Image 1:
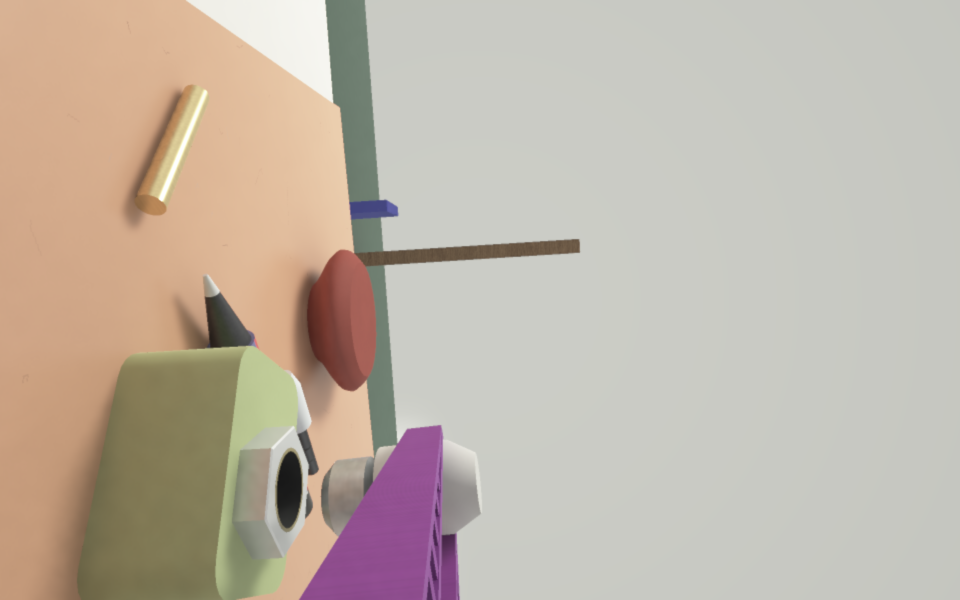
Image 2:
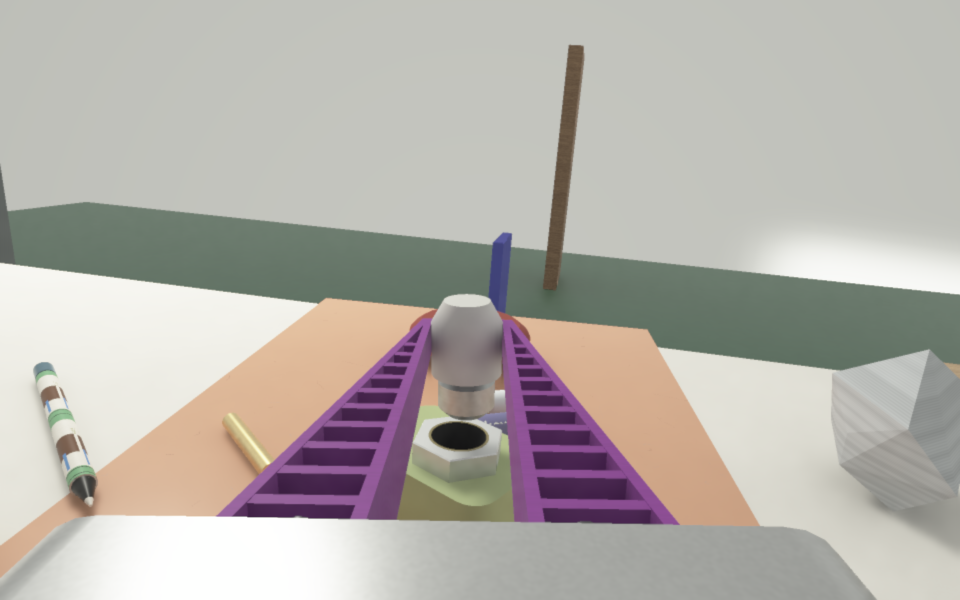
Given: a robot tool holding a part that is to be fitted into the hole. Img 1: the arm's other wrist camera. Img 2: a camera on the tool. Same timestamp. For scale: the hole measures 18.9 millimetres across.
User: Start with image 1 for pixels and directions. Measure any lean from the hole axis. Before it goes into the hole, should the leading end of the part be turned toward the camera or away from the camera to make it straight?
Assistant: toward

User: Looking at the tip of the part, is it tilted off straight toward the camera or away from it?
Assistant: Away

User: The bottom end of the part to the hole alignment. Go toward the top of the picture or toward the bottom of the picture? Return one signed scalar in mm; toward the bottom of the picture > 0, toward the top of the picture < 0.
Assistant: -3

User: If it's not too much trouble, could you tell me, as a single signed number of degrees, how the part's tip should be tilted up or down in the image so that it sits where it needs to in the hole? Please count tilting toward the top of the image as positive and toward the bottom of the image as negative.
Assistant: +3°

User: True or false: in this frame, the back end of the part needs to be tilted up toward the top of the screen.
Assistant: False

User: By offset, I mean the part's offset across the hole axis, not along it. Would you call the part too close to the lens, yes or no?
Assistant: Yes

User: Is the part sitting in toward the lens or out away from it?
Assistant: in
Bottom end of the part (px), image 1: (329, 498)
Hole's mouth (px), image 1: (289, 489)
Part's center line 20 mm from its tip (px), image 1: (407, 490)
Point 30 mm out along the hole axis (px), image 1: (406, 482)
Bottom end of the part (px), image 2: (466, 411)
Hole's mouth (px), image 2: (458, 435)
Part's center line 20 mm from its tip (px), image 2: (466, 354)
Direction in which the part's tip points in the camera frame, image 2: [-0.02, 0.96, 0.27]
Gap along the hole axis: 11 mm
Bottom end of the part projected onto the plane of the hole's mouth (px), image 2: (464, 439)
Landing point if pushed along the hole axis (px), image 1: (287, 501)
